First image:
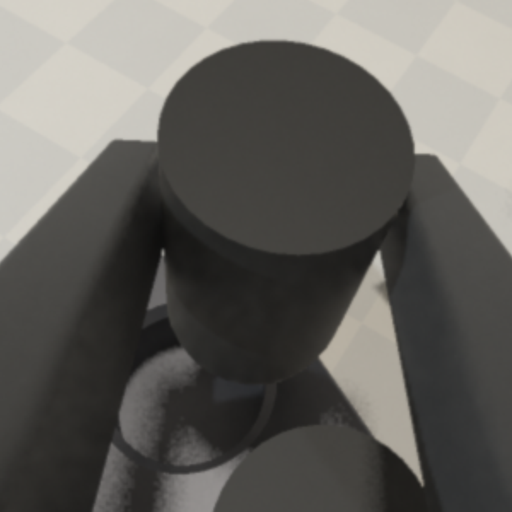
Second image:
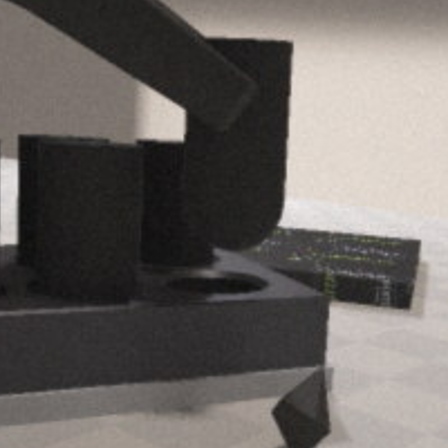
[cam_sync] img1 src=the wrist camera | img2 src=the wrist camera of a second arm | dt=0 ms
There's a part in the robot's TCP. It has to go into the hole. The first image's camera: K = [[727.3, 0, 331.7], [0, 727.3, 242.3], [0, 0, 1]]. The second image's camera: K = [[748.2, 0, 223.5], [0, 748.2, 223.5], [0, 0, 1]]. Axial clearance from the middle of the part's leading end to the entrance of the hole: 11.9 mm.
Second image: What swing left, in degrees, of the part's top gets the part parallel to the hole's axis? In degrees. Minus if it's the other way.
-1
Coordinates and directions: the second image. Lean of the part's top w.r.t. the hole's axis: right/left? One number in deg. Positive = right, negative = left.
-1
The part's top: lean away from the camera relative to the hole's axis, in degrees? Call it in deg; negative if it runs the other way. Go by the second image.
-3
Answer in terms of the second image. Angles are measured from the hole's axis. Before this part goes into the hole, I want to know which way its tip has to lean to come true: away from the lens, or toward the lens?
Toward the lens
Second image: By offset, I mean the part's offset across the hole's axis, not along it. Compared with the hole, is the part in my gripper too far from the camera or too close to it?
It's too close to the camera.
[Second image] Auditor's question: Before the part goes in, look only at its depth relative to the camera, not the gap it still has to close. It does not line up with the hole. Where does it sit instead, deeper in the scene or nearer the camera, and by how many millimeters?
Nearer the camera, 12.0 mm
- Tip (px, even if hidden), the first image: (249, 326)
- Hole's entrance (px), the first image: (187, 382)
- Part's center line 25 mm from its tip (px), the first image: (262, 264)
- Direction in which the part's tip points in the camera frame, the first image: [-0.18, 0.46, 0.87]
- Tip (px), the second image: (231, 249)
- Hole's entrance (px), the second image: (214, 281)
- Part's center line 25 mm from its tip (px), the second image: (235, 159)
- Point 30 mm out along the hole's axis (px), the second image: (219, 179)
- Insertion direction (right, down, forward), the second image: [-0.05, 0.99, 0.14]
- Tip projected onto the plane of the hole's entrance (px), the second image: (229, 291)
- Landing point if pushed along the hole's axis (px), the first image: (248, 349)
